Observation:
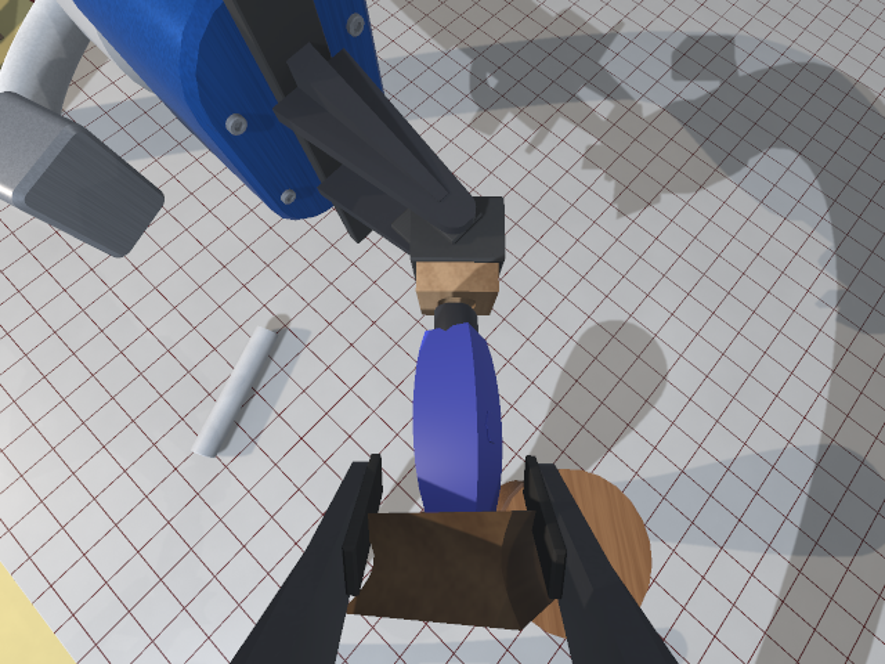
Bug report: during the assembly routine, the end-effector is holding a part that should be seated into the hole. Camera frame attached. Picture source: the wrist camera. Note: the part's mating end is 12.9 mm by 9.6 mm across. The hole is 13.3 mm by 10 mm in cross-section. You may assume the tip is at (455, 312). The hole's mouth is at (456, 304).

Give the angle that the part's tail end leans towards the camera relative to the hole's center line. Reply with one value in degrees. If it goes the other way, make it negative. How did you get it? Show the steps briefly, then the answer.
If it were straight, the part would be seen about 76° from end-on
It's seen about 64° from end-on
Its tail end leans 76 - 64 = 12° towards the camera, so its tip points away from the camera
=> 12
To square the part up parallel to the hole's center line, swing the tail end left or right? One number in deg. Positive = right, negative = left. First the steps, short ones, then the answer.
Tip at (455, 312)
50 mm back along its center line: (462, 534)
If it were straight, that would be at (455, 527)
The difference has a component of 7.0 px right
At about 4.66 px/mm, that's 7.0 / 4.66 = 1.5 mm
Its tail end leans asin(1.5 / 50) = 2° that way, so its tip points left
=> -2
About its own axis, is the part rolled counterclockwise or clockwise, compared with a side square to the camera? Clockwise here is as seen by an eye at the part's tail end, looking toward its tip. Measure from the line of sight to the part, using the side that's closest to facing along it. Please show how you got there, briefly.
Across its tip, its midline runs from (439, 316) to (472, 309)
Square to the camera, that would run from (437, 313) to (474, 312)
So it's rolled about 23° counterclockwise
=> Counterclockwise
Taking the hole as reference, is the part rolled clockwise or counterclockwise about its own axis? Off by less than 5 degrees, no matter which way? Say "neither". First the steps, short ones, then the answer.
Across its tip, its midline runs from (439, 316) to (472, 309)
Matched to the hole, that would run from (437, 313) to (474, 312)
So it's rolled about 24° counterclockwise
=> Counterclockwise
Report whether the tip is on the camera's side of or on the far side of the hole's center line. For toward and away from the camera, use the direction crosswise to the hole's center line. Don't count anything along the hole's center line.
Camera's side
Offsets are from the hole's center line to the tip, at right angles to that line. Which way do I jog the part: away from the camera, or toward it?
away
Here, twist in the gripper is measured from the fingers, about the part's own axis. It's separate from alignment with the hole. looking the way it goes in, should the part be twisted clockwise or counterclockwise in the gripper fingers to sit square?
clockwise
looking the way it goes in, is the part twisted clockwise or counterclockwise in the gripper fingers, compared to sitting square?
counterclockwise
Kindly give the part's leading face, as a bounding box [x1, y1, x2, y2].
[435, 302, 476, 322]
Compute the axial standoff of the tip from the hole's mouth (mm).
3.4
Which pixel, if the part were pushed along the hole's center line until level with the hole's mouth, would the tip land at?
(455, 299)
